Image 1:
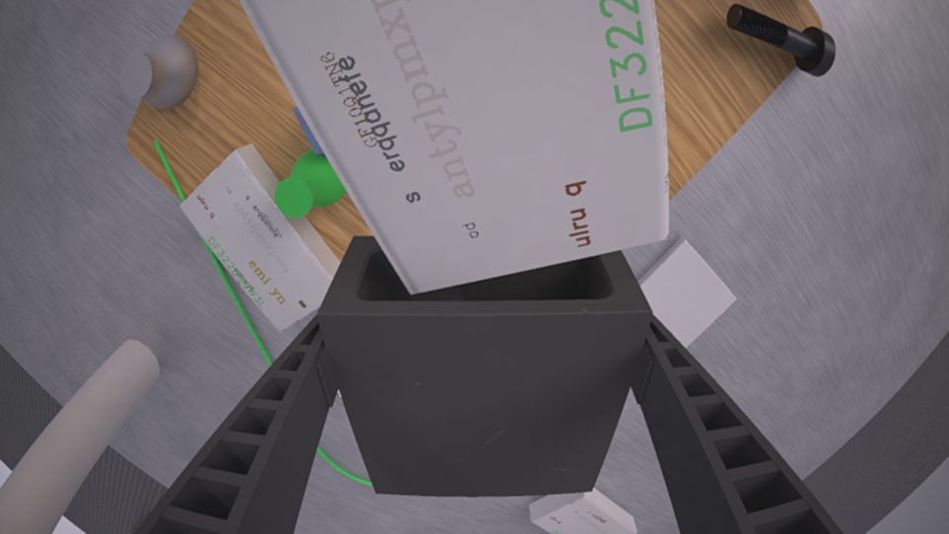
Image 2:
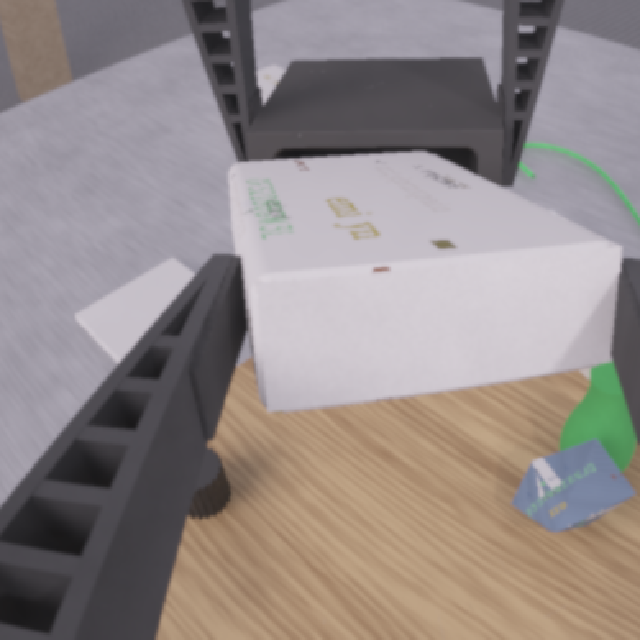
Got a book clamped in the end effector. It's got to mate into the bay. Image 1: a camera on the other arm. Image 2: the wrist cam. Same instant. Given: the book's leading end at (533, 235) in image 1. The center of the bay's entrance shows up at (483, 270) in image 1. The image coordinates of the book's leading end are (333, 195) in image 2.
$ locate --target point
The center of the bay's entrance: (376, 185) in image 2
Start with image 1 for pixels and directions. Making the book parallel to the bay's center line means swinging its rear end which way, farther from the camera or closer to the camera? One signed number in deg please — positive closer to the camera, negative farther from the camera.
-15
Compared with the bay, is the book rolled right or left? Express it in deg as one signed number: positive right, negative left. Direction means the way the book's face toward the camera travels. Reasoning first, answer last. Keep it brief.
Across its tip, its midline runs from (416, 262) to (655, 208)
Matched to the bay, that would run from (416, 264) to (654, 206)
So it's rolled about 2° left
So: -2
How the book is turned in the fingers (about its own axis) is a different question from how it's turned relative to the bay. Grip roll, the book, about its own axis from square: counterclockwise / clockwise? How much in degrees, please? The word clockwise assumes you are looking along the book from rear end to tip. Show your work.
Across its tip, its midline runs from (416, 262) to (655, 208)
Square in the fingers, that would run from (417, 259) to (656, 210)
So it's rolled about 1° counterclockwise
So: 1 deg counterclockwise
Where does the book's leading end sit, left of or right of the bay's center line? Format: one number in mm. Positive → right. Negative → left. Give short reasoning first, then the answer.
Tip at (533, 235), bay at (483, 270)
Gap along the axis ≈ 10.7 mm
Pushed straight in, it lands at (531, 274)
Its miss has a component of 47.5 px right
Scale that way ≈ 4.13 px/mm
Offset = 47.5 / 4.13 = 11.5 mm
So: +11.5
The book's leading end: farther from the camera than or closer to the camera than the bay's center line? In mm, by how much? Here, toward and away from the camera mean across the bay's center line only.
1.2 mm closer
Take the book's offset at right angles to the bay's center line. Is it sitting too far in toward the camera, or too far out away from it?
Too far in toward the camera
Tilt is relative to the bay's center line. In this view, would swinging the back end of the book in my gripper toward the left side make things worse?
Yes
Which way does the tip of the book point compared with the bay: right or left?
Right
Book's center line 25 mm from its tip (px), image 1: (506, 144)
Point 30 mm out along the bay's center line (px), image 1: (483, 151)
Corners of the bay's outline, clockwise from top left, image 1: (372, 247), (592, 245), (614, 297), (353, 299)
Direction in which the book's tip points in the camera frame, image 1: [0.30, 0.66, 0.69]
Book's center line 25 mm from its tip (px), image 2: (350, 214)
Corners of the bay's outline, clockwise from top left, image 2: (273, 150), (478, 148), (476, 220), (280, 221)
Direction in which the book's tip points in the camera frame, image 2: [-0.27, -0.20, 0.94]
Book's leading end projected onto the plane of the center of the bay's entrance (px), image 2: (337, 179)
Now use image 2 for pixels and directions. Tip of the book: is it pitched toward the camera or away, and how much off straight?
Away, 17°
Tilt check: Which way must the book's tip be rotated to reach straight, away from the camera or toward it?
The tip must be rotated 17° toward the camera.
